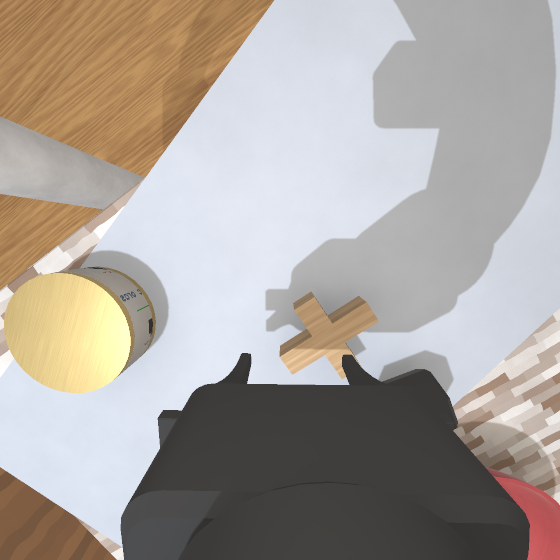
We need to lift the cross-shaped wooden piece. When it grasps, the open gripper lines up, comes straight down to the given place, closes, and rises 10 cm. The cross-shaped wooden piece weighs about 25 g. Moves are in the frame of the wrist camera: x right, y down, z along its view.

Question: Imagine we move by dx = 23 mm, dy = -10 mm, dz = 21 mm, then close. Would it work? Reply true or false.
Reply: true

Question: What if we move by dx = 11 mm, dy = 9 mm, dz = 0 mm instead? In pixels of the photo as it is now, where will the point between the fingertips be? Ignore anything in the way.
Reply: (312, 373)
